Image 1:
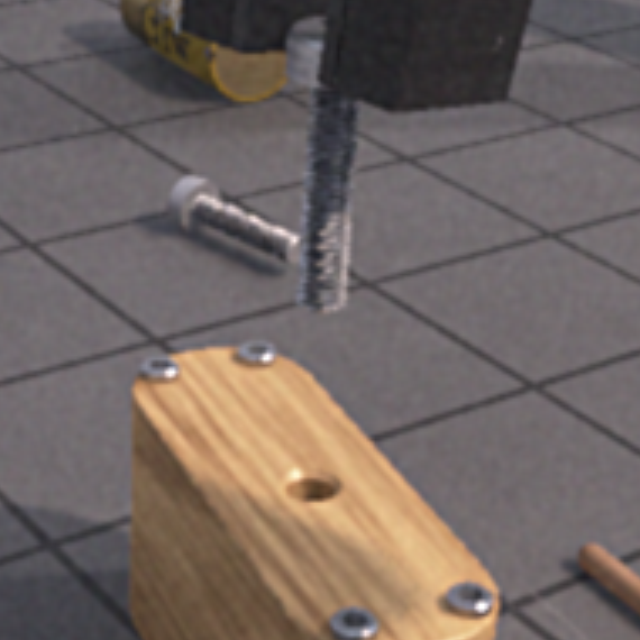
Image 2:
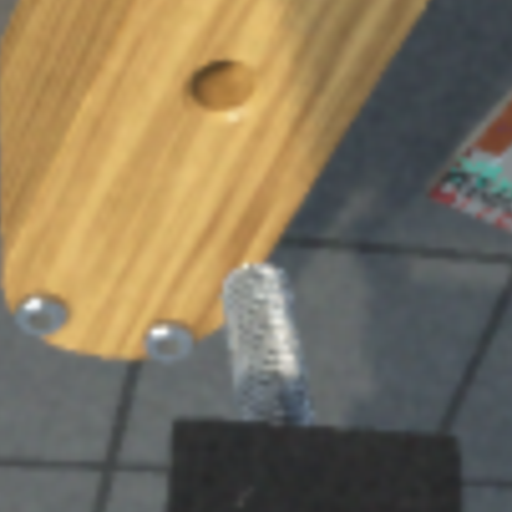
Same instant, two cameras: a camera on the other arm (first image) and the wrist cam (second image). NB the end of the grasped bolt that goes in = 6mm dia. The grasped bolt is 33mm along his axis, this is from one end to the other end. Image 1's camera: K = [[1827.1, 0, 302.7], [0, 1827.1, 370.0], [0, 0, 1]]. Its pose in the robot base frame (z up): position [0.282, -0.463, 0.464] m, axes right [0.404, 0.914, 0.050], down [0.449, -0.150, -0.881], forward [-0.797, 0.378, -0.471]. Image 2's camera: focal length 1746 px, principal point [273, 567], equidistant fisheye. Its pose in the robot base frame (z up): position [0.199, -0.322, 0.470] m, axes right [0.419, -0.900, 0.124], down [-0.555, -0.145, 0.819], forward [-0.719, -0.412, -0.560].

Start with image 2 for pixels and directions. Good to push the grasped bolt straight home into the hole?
Yes. It's lined up and straight, so push it straight in.
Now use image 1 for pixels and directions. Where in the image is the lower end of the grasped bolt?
[321, 302]
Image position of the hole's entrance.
[310, 485]
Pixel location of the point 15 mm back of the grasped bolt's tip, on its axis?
[328, 185]
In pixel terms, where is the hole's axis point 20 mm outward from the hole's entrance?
[319, 343]
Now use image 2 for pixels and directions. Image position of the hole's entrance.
[223, 92]
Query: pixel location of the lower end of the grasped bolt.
[255, 285]
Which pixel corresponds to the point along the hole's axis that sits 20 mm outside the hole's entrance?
[248, 239]
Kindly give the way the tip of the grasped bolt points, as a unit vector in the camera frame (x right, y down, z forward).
[-0.12, -0.82, 0.56]
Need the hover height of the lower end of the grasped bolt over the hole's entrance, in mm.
25.5
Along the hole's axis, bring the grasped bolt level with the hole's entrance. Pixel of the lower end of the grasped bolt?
[223, 92]
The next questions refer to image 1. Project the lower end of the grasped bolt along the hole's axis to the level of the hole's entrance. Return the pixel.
[309, 484]
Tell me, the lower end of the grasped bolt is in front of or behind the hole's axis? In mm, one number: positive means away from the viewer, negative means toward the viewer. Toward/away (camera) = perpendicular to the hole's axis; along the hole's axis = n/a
0.1
